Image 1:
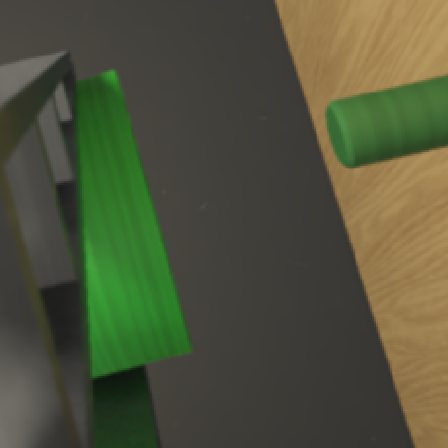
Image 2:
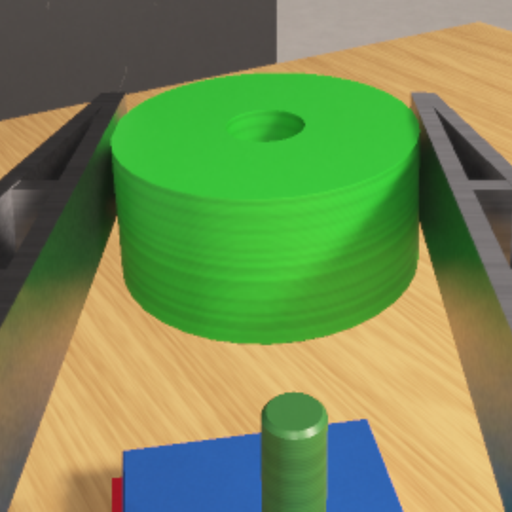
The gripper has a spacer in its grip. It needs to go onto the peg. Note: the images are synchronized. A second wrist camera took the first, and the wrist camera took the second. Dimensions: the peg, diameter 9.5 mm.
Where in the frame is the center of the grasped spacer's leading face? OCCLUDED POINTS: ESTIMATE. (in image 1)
(153, 206)
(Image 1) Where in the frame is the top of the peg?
(335, 135)
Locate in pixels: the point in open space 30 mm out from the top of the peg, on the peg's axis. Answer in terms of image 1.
(120, 184)
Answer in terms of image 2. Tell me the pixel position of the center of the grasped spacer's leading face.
(270, 252)
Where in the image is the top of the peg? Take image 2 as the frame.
(294, 410)
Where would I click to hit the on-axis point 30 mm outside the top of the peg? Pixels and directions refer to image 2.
(294, 217)
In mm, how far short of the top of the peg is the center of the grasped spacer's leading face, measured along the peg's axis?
26.2 mm
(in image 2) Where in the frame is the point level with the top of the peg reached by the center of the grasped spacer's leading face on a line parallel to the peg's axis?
(271, 422)
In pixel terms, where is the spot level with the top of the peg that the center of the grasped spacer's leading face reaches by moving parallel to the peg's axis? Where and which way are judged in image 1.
(344, 163)
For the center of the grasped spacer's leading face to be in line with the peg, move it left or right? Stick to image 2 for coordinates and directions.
Right
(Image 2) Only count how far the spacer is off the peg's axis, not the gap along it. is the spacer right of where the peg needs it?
no
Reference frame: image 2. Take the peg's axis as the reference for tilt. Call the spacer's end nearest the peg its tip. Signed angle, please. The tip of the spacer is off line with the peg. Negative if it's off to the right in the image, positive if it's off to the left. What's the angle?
-2°
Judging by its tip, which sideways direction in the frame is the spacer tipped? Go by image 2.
Right
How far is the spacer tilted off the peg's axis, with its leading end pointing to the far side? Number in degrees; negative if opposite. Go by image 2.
+1
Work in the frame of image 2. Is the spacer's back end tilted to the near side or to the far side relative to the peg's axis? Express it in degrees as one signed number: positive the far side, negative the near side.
-1
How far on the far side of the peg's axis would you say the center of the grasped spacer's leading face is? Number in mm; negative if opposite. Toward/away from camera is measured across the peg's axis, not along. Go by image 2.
-2.3
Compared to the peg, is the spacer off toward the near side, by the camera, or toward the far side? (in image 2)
Toward the near side, 2.3 mm.
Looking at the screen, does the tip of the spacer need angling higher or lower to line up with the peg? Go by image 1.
Lower
